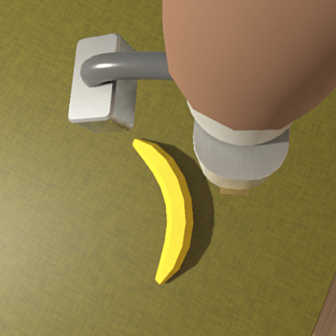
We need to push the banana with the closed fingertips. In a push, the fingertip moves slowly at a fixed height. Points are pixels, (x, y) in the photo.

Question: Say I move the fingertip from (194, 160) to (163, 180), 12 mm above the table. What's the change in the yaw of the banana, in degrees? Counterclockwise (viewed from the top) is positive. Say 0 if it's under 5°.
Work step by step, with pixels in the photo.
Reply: In the photo, it goes mostly left.
The center of mass is at (170, 203).
The push's line passes above the center of mass.
Pushing left, above the center of mass, turns it counterclockwise.
Answer: 16
